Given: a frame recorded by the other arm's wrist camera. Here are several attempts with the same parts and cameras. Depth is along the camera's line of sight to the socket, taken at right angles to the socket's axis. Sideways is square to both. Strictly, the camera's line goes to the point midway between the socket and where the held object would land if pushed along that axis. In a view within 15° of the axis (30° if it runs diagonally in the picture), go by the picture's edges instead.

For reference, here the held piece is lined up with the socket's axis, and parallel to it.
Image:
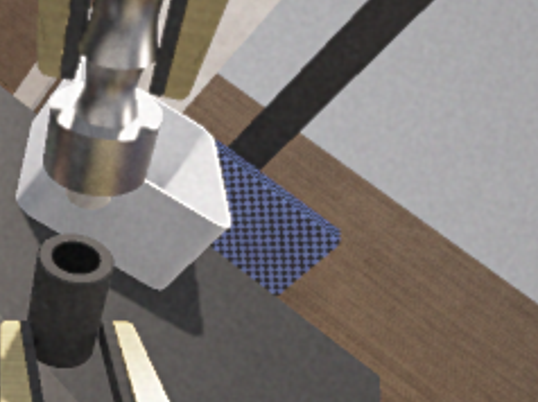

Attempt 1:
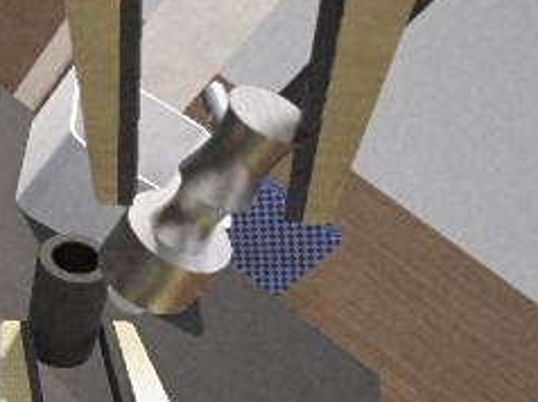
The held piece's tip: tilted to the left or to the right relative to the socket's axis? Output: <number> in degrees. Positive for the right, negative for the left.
-16
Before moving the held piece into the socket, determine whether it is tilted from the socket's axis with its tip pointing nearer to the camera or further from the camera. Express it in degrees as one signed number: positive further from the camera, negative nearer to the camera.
0
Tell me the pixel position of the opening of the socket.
(75, 257)

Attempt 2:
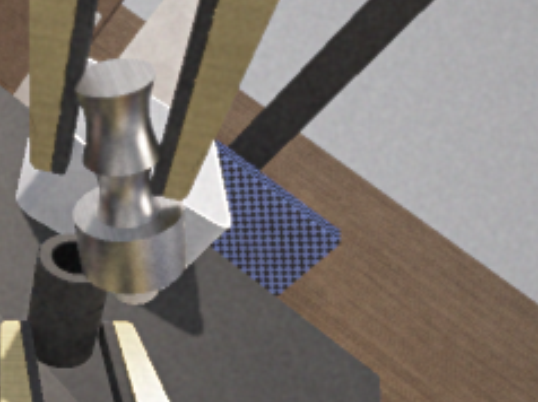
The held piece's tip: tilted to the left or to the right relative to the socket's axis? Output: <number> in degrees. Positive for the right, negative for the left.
15
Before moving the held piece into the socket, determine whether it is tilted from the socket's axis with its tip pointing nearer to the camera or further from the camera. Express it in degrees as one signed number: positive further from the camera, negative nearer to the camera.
-1
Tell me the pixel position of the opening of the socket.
(75, 257)

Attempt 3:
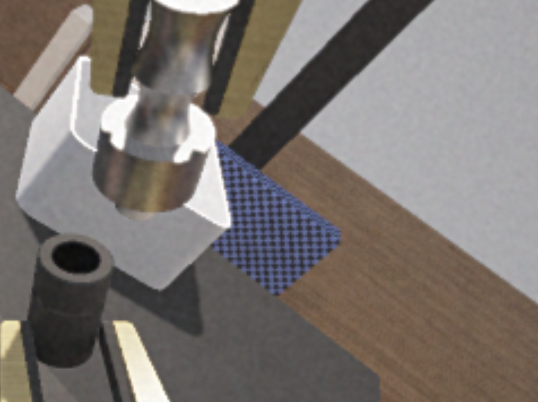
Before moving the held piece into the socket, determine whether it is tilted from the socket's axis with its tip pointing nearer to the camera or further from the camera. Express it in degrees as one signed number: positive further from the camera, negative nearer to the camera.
5
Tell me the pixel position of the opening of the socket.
(75, 257)

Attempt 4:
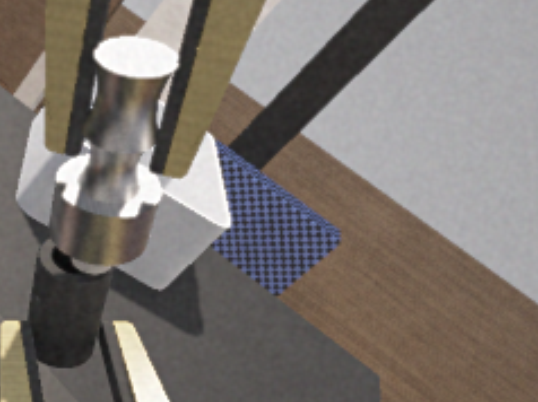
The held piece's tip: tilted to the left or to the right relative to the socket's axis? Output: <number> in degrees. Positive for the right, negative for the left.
0
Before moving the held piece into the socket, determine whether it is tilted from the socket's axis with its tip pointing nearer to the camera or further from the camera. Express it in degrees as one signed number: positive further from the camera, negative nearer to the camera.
0
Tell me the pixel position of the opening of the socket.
(75, 257)

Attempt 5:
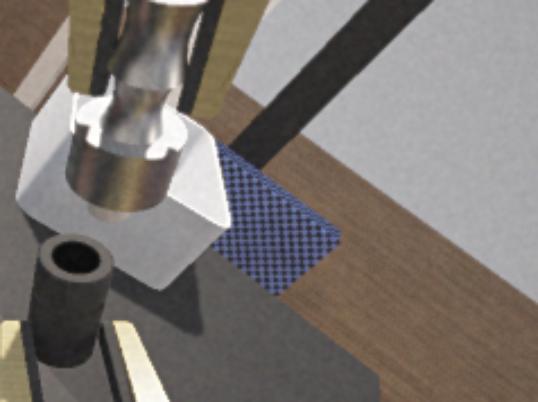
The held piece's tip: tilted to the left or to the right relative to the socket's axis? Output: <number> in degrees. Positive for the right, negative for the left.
-2
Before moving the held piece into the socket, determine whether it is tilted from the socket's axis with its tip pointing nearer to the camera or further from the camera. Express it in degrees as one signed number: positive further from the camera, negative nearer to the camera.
1
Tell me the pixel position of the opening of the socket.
(75, 257)
